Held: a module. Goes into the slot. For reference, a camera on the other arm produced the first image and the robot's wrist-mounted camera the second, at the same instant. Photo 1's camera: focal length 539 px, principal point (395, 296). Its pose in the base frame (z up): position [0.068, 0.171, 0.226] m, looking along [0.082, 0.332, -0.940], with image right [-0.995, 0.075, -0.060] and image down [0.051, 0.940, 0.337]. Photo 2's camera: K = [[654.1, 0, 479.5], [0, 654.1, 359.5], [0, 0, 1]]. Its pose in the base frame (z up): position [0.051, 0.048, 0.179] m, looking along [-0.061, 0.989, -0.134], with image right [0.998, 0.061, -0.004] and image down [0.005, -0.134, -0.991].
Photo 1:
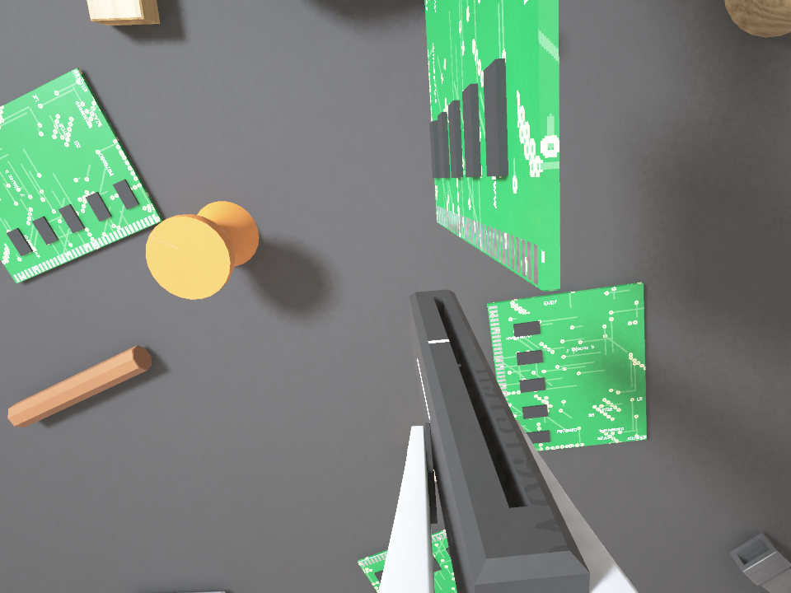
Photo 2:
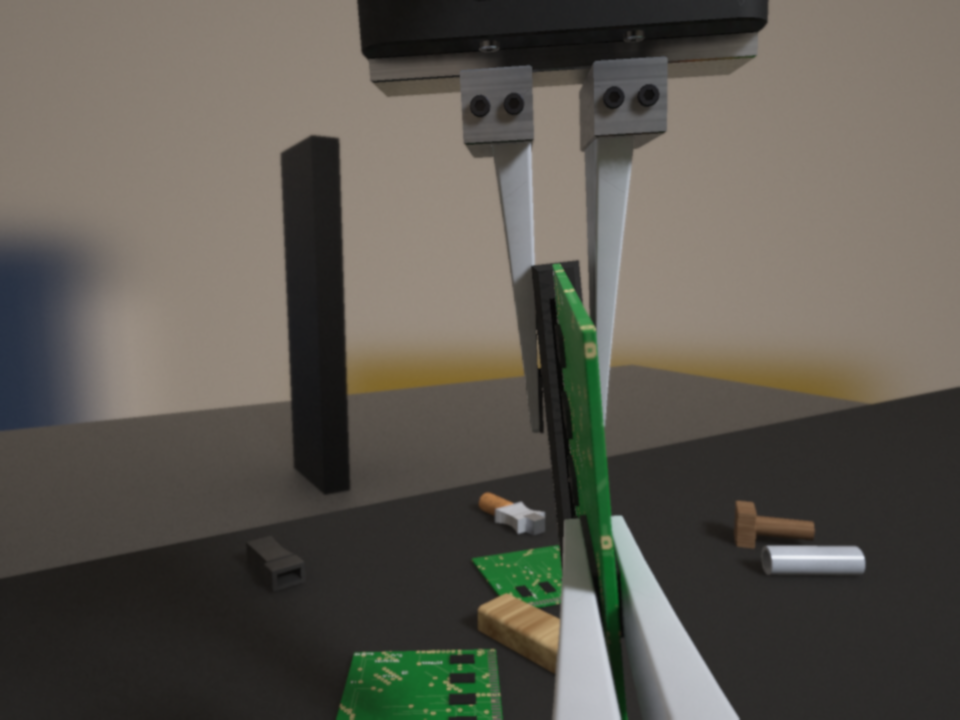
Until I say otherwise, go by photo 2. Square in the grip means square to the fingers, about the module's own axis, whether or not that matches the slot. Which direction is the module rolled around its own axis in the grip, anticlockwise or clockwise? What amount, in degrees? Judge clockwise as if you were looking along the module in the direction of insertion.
Anticlockwise, 1°
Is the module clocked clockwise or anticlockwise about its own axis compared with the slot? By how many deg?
0°
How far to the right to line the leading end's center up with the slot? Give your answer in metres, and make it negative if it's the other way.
0.001
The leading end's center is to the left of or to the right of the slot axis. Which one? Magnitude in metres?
Left, 0.001 m
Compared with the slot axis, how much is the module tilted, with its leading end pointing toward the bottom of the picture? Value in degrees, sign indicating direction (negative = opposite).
-7
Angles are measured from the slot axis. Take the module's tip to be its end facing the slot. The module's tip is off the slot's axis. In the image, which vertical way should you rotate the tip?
Down
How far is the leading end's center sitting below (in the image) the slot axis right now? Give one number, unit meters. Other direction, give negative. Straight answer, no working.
-0.009
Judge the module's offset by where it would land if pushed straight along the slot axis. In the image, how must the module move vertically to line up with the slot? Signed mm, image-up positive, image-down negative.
-9 mm
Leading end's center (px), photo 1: (471, 241)
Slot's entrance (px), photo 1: (464, 363)
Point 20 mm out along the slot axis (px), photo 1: (460, 261)
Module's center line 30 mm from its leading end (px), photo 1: (462, 36)
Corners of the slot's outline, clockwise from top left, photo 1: (433, 297), (443, 296), (529, 501), (507, 504)
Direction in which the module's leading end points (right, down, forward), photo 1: [0.07, 0.97, 0.21]
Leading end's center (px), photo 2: (572, 437)
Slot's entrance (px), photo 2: (569, 446)
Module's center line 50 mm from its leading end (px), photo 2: (599, 560)
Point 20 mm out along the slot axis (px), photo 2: (575, 470)
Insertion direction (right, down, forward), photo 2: [0.06, -0.14, 0.99]
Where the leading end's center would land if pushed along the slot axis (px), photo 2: (564, 412)
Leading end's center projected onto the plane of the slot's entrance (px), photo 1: (475, 386)
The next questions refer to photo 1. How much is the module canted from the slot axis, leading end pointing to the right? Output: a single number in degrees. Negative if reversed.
1
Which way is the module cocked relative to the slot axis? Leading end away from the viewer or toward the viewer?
Toward
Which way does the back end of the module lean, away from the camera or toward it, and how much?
Away from the camera, 7 degrees.
